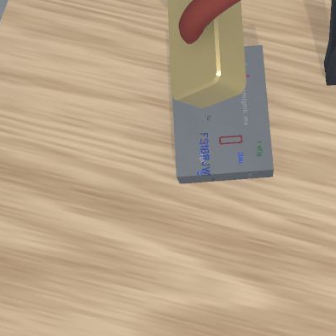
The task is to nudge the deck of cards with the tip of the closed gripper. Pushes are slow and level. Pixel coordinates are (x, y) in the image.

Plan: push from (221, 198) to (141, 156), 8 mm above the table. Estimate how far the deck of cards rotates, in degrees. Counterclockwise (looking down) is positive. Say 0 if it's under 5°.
-26

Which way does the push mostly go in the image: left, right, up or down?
left
